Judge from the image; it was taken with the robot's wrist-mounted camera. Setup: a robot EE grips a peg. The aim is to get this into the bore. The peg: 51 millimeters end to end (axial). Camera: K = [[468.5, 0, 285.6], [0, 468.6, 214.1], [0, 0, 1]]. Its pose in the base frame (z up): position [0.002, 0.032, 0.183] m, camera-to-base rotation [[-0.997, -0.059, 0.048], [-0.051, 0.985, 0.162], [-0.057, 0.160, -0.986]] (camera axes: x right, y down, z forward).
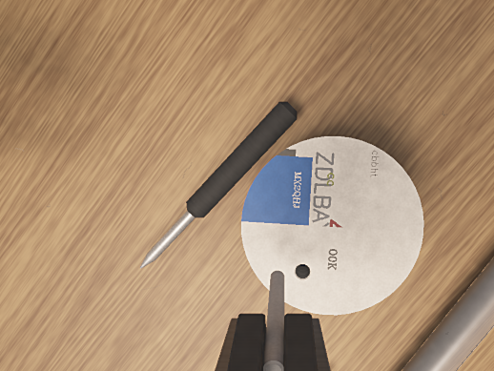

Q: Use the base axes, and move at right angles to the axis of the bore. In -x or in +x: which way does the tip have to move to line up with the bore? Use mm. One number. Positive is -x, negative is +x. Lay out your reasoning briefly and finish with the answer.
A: Move right ≈ 8.0 mm, along [-0.99, 0.11, 0.00]
Move away from the camera ≈ 0.3 mm, along [0.11, 0.99, 0.00]
x: 8.0 × -0.99 + 0.3 × 0.11 = -7.9 mm
Answer: 7.9
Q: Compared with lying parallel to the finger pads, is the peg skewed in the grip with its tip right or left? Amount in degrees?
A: 0°
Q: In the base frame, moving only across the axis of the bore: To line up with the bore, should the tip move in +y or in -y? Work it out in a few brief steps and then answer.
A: Move right ≈ 8.0 mm, along [-0.99, 0.11, 0.00]
Move away from the camera ≈ 0.3 mm, along [0.11, 0.99, 0.00]
y: 8.0 × 0.11 + 0.3 × 0.99 = 1.2 mm
Answer: +y
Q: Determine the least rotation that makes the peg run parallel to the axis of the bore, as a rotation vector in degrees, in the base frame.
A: [7, 4, 0]
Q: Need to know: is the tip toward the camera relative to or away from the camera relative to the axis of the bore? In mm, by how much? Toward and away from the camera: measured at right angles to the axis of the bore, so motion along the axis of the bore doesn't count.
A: Toward, 0.3 mm
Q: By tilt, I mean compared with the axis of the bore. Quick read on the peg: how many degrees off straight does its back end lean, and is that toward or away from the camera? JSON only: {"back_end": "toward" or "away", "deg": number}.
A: {"back_end": "away", "deg": 7}
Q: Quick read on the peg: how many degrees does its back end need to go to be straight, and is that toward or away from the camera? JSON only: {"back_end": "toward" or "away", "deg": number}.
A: {"back_end": "toward", "deg": 7}
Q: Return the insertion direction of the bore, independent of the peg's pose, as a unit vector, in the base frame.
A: [0.00, 0.00, -1.00]
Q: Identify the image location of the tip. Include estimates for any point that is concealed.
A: (277, 276)
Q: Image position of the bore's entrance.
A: (302, 271)
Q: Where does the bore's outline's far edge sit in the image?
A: (301, 278)
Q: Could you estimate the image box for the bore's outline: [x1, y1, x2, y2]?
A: [295, 264, 310, 278]
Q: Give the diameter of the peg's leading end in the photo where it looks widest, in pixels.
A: 11 px
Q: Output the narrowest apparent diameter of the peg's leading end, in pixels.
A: 10 px
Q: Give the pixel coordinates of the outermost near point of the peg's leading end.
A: (278, 271)
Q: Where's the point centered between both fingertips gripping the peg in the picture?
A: (275, 335)
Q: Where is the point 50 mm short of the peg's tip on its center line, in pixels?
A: (273, 368)
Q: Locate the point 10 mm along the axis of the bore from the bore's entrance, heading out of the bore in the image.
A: (301, 280)
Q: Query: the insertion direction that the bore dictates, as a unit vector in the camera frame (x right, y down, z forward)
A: [0.06, -0.16, 0.99]
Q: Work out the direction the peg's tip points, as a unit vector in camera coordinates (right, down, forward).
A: [0.00, -0.28, 0.96]
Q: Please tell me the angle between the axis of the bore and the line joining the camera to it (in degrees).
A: 16°
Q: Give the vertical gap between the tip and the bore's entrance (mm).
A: 11.4 mm
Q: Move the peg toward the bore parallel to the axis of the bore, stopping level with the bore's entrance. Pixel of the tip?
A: (280, 266)
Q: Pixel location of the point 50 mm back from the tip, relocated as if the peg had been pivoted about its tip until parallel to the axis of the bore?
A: (260, 342)
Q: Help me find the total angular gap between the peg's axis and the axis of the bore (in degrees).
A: 8°
